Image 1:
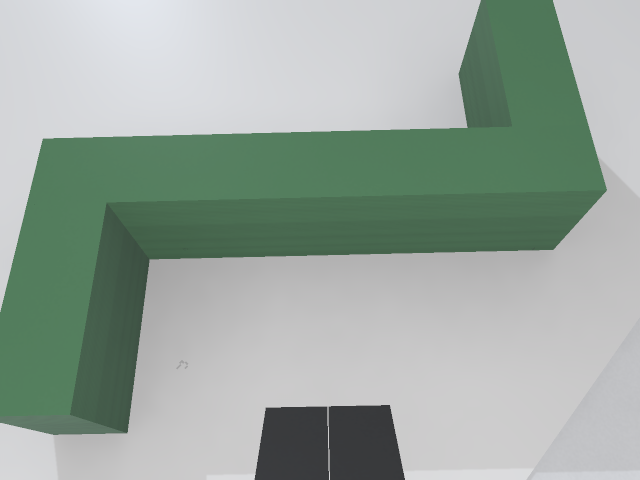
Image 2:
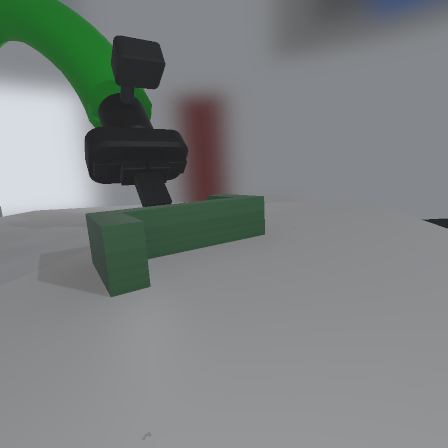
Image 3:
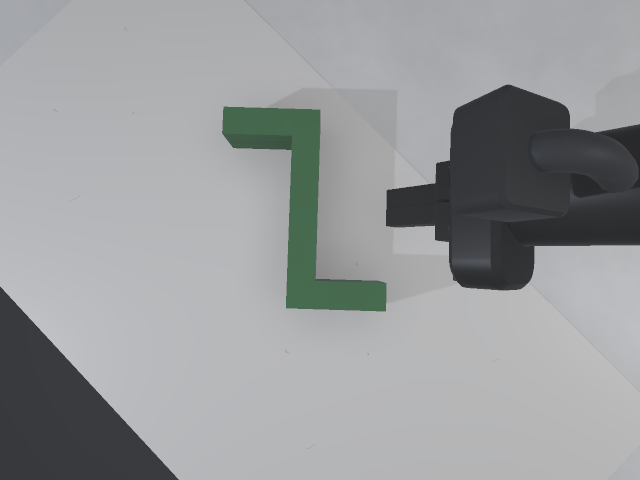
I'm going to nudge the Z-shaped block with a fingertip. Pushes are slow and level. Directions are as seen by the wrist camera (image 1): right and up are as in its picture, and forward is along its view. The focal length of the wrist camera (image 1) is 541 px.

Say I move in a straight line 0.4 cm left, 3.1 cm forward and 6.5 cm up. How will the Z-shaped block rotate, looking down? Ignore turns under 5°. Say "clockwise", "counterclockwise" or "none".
none
